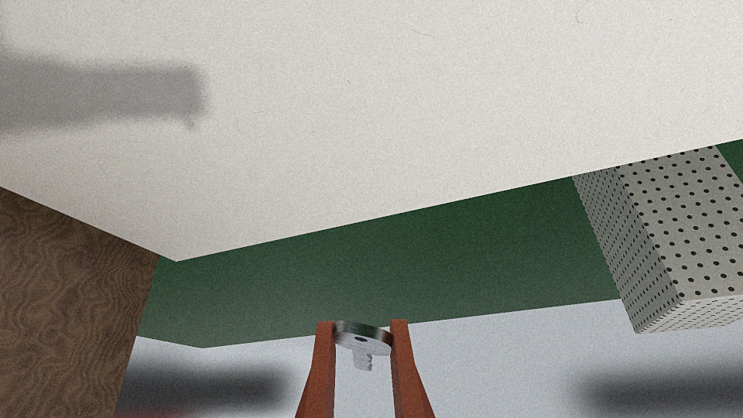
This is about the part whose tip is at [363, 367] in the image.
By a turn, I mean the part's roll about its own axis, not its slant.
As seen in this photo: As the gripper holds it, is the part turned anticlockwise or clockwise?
Clockwise
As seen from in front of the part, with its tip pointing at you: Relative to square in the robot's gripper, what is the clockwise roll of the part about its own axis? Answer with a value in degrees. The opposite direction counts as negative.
-15
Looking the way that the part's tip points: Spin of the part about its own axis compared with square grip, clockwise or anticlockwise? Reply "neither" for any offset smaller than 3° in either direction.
Clockwise
